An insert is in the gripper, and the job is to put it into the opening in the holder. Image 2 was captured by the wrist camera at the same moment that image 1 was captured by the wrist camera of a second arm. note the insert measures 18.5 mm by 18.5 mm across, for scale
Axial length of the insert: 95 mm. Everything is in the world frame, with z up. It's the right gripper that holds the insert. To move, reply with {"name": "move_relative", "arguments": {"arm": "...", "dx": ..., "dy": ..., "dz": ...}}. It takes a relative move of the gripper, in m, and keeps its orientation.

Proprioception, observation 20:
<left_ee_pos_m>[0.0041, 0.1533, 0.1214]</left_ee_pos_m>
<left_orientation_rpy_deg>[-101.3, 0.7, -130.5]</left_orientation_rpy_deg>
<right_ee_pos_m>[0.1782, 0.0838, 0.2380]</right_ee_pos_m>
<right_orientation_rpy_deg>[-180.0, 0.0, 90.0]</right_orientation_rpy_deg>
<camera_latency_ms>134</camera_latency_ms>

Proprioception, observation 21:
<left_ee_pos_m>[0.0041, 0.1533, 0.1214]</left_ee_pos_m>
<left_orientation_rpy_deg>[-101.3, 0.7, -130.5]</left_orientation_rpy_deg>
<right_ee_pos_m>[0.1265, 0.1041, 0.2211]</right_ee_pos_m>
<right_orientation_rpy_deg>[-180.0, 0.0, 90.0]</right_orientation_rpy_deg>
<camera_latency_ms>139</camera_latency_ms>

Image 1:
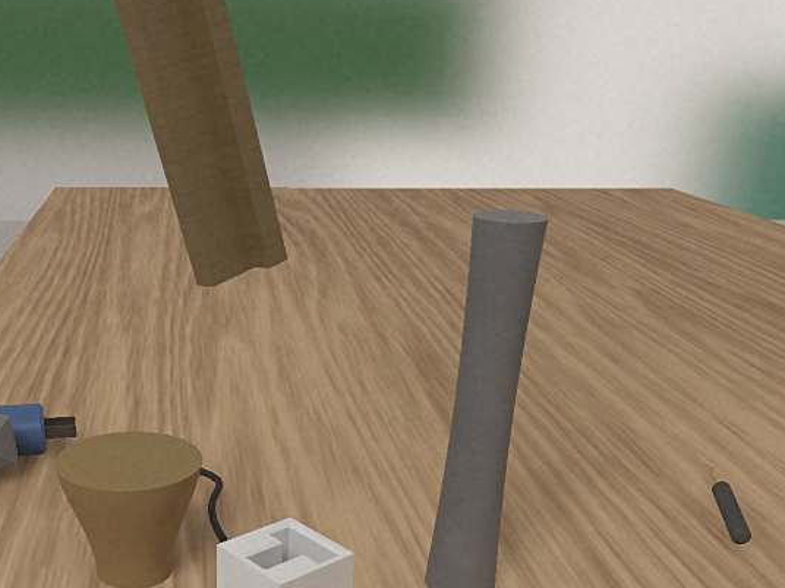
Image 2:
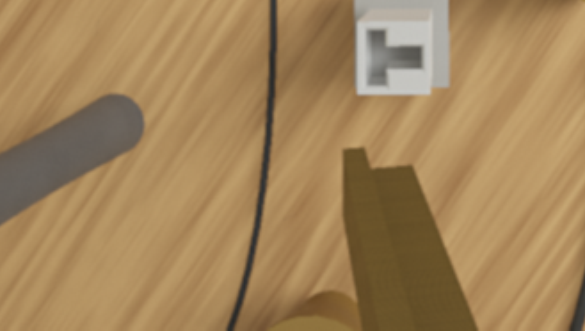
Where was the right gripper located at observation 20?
[0.1782, 0.0838, 0.2380]

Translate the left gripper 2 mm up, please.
{"name": "move_relative", "arguments": {"arm": "left", "dx": 0.0000, "dy": 0.0000, "dz": 0.0020}}
